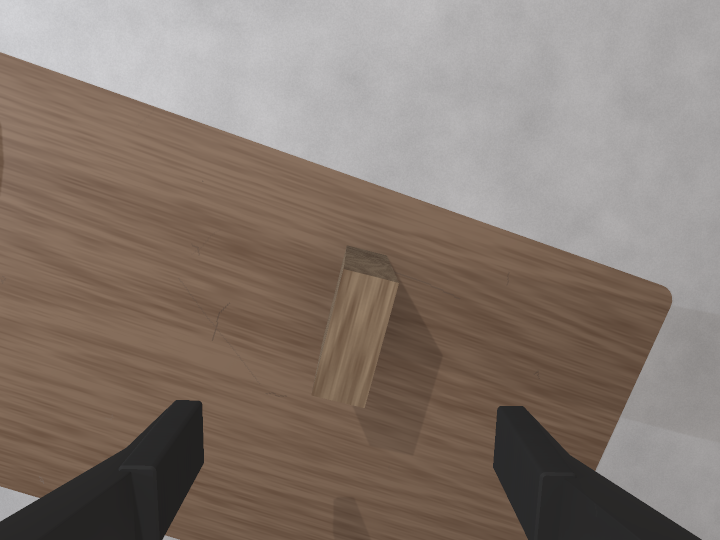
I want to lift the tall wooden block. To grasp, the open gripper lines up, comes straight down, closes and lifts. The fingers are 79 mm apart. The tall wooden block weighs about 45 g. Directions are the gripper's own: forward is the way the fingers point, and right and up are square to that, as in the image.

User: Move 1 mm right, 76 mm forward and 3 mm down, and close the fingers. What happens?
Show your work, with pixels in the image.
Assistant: Open fingertips: [258, 352] and [446, 355]
Their height above the table: 49 mm
Way in: clear.
The fingers overlap it by 23 mm from their tips.
Width at the pads: 24 mm
Once gripped, the pads press on it head-on.
Weight: about 45 g
Center of mass: [354, 315], 14 mm horizontally from the middle of where it's gripped
The pads can hold that.
Answer: It's held firmly, and lifts cleanly.
